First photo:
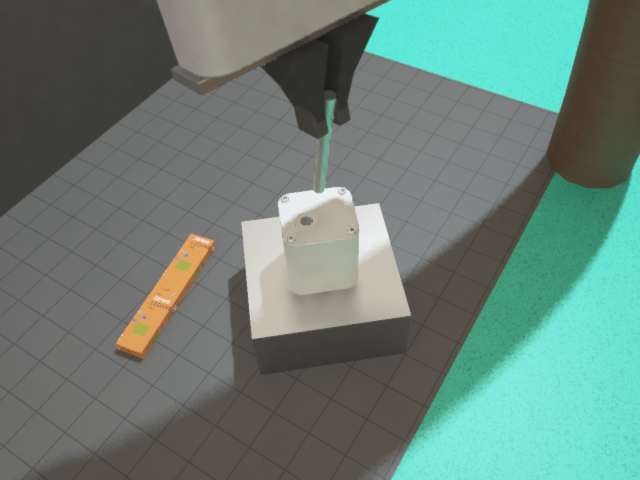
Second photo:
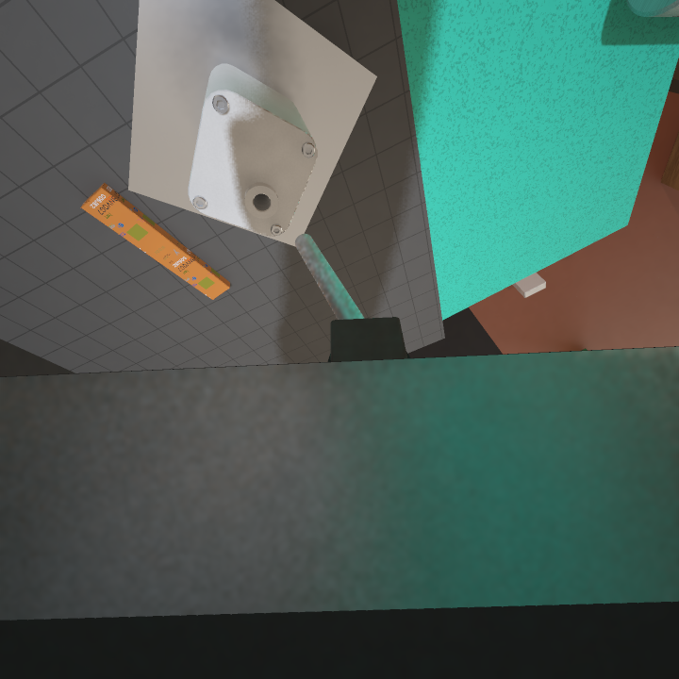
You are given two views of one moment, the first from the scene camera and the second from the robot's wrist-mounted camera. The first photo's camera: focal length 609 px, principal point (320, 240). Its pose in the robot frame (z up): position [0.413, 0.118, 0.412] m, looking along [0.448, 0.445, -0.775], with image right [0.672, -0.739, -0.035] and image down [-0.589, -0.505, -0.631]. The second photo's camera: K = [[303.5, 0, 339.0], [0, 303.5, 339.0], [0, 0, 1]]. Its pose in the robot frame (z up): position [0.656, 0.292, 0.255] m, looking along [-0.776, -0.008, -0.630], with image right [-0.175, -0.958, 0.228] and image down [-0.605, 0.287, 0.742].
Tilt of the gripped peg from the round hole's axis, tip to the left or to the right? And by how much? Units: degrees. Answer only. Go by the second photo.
left, 10°
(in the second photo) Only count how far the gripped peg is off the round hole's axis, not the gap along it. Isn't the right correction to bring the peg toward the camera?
No
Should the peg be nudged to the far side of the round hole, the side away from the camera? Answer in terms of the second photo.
Yes
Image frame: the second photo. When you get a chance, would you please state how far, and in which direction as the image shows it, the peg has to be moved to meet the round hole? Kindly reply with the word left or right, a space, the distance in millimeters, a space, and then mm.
left 13.4 mm
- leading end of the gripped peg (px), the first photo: (318, 188)
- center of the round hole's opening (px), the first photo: (306, 220)
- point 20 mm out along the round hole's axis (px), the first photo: (304, 199)
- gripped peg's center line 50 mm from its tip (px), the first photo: (325, 131)
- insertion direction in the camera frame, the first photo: [0.04, 0.63, 0.78]
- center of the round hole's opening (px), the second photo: (262, 202)
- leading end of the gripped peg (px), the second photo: (303, 242)
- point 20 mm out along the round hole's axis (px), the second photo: (265, 224)
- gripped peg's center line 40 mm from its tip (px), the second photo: (345, 309)
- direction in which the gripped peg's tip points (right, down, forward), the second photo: [-0.39, -0.70, 0.60]
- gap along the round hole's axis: 39.4 mm
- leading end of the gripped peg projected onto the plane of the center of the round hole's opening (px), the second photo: (290, 195)
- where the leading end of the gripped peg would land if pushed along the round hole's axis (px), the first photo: (321, 231)
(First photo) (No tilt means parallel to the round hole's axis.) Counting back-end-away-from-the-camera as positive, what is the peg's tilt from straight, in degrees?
-8 degrees
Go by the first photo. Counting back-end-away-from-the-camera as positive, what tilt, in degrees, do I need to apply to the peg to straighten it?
8 degrees
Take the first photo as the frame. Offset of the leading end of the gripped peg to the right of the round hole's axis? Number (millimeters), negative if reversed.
+8.9
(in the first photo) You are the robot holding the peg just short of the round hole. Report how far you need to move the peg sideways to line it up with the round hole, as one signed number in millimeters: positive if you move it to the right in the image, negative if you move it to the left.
-8.9 mm
